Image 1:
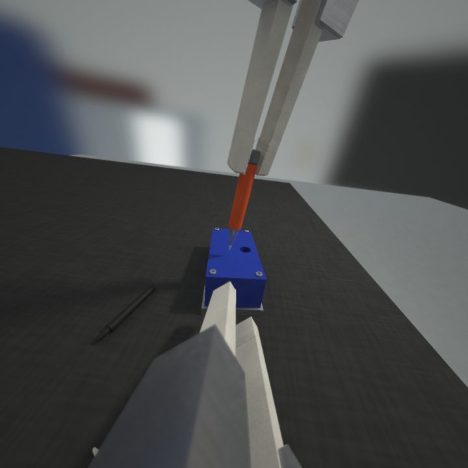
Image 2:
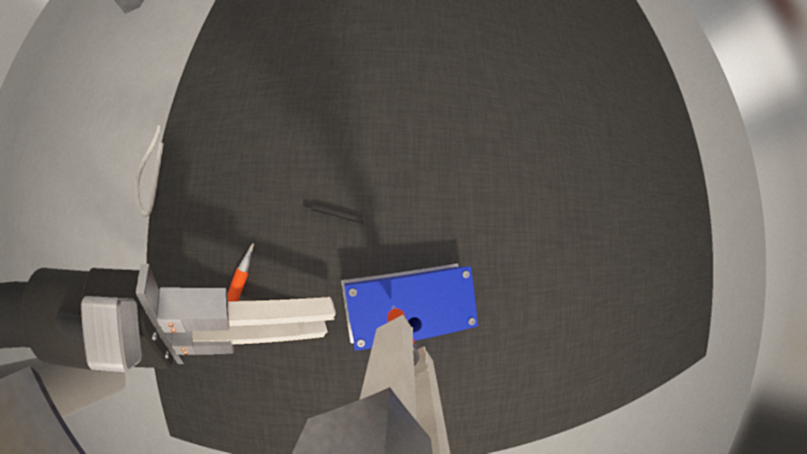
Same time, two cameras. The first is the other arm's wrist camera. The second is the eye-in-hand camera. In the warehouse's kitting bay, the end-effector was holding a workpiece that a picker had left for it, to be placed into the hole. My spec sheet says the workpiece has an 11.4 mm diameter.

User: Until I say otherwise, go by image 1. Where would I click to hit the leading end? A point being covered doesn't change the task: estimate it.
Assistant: [229, 249]
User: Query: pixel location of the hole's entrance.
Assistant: [245, 249]
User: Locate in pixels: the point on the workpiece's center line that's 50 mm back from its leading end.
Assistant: [240, 201]
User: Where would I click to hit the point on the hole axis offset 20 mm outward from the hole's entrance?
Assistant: [247, 232]
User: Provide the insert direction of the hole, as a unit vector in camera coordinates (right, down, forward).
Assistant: [-0.10, 0.90, 0.41]
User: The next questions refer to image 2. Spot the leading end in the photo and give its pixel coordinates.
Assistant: [393, 306]
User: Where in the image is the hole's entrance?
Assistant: [414, 324]
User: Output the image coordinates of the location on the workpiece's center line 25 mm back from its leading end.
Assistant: [395, 316]
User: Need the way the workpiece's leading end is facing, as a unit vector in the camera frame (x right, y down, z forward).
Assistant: [-0.09, 0.01, 1.00]
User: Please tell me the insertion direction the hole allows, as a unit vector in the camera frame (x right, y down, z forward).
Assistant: [-0.20, 0.13, 0.97]
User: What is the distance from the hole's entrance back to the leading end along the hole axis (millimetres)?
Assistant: 7.1 mm
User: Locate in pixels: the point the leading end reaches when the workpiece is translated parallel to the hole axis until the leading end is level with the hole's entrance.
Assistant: [391, 305]
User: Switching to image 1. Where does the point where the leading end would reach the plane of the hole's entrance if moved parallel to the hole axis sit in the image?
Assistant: [228, 256]
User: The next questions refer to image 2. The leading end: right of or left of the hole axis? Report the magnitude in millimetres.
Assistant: Left, 17.3 mm
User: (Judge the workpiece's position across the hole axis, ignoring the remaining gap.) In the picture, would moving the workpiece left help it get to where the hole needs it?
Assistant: No
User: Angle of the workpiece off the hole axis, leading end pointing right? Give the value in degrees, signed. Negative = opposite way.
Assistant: +6
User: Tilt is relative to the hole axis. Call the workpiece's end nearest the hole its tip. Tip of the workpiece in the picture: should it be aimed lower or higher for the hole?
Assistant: lower
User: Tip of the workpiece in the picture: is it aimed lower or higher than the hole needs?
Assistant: higher
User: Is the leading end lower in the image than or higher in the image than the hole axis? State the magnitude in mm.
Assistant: Higher, 16.0 mm
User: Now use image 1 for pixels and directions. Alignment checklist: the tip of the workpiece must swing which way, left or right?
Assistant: right
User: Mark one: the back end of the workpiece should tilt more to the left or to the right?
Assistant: left
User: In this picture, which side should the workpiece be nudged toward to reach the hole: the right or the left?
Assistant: It should be nudged toward the right.
